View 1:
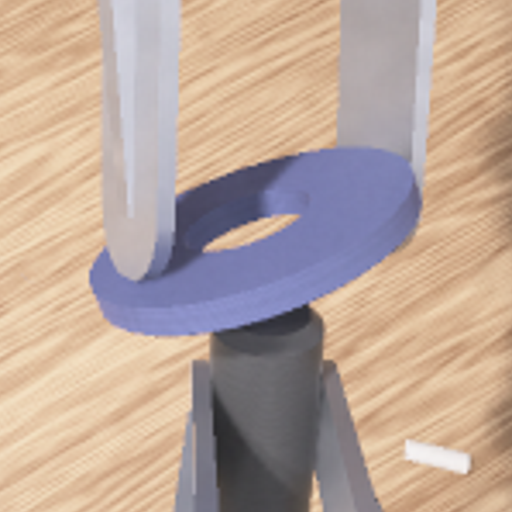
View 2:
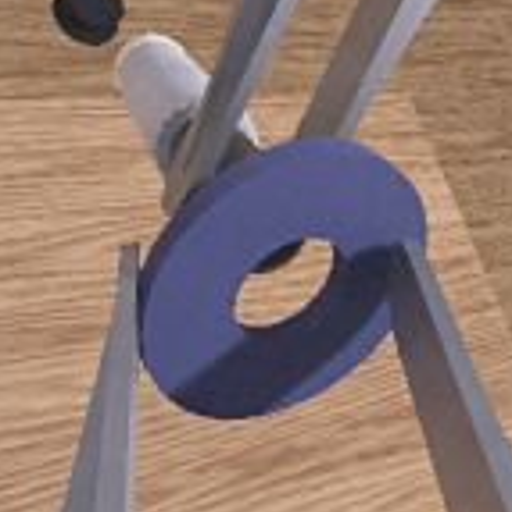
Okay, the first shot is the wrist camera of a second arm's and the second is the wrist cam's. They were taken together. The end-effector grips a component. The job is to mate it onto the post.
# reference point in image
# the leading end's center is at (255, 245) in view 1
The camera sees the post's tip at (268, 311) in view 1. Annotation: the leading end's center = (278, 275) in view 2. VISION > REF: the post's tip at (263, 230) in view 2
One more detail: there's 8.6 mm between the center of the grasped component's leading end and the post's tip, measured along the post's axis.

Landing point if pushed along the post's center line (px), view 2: (263, 253)
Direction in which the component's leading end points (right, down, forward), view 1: [0.35, 0.90, 0.27]
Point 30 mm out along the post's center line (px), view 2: (323, 316)
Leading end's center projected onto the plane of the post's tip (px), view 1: (253, 298)
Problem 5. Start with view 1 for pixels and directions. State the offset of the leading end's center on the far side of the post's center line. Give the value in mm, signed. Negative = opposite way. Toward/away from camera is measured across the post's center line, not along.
3.1
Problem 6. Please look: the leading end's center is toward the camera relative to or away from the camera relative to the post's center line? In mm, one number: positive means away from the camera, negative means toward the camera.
3.1
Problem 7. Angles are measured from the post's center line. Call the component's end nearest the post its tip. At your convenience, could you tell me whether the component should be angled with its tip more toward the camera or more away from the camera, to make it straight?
Away
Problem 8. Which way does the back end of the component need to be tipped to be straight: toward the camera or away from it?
The back end needs to be tipped toward the camera.
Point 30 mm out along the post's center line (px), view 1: (278, 105)
